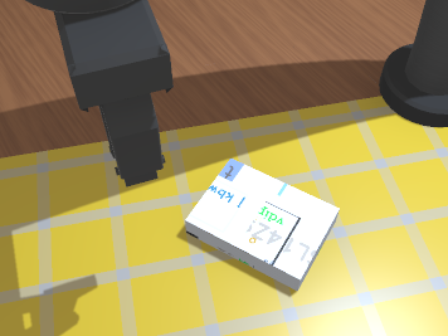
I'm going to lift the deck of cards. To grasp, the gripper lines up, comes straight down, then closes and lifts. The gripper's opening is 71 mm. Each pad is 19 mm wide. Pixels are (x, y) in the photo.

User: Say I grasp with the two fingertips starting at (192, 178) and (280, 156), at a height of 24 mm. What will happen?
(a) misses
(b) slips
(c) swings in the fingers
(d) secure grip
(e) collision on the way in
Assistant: a
